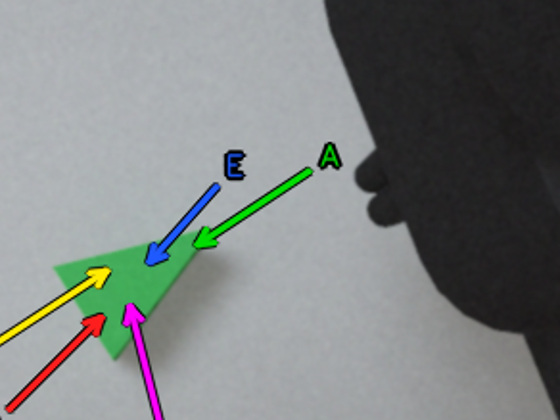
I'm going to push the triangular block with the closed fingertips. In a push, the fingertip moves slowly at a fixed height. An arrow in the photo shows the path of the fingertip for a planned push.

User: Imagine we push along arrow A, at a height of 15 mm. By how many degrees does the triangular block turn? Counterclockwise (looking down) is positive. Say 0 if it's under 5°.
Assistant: 0

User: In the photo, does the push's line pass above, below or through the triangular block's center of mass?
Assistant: Through it

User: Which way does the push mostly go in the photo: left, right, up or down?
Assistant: left

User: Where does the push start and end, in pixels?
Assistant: From [308, 171] to [197, 244]
